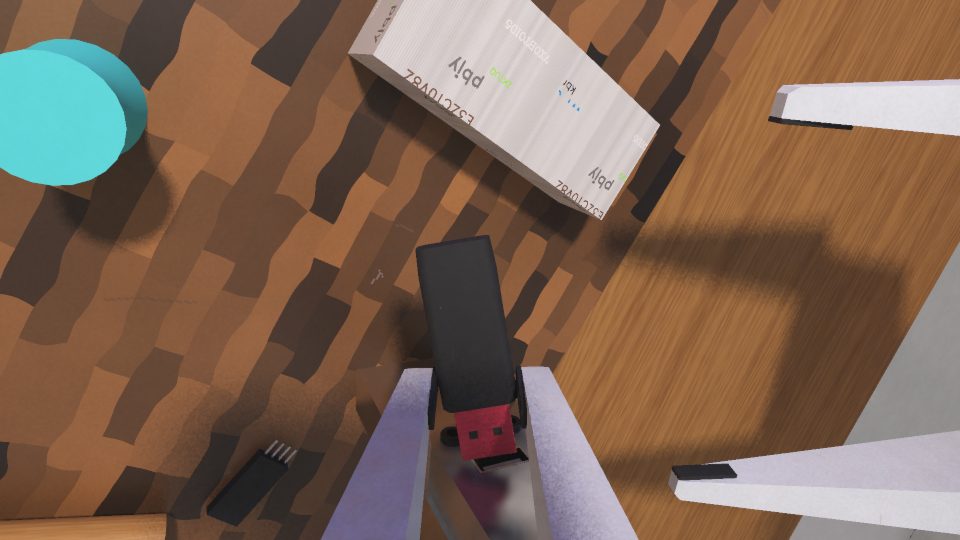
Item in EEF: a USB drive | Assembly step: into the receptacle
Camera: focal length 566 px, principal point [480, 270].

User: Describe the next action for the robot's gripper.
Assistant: Swing the USB drive's back end 16 degrees to the right and 8 degrees toward the viewer, pivoting on its tip. Roll it 25 degrees anticlockwise, as seen from its back end. Move the USB drive 3 mm to the right and 3 mm away from the viewer. Then push it straight in.
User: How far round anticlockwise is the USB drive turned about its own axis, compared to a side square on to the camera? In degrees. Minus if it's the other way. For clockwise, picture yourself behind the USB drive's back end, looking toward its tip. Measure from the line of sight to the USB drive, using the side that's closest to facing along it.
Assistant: -3
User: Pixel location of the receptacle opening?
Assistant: [501, 459]
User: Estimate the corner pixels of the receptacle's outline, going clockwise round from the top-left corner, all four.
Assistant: [472, 458], [519, 447], [529, 459], [481, 471]
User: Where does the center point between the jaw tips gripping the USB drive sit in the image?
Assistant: [477, 374]
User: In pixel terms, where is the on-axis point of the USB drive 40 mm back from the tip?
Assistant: [458, 277]
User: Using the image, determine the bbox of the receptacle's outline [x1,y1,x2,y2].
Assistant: [472, 447, 529, 471]
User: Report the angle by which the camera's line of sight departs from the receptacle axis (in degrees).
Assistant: 53 degrees
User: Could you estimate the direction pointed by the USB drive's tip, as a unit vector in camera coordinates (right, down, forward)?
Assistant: [0.16, 0.97, 0.17]
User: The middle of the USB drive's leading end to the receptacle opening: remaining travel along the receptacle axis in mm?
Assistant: 4 mm
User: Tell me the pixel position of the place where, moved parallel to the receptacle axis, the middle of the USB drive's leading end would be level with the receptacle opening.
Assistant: [488, 465]
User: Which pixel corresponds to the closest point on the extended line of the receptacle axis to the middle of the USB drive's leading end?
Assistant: [502, 445]
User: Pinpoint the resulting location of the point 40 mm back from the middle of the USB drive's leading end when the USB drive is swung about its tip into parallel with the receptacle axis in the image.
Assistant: [509, 283]
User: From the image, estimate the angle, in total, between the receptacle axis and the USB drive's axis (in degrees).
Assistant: 18 degrees
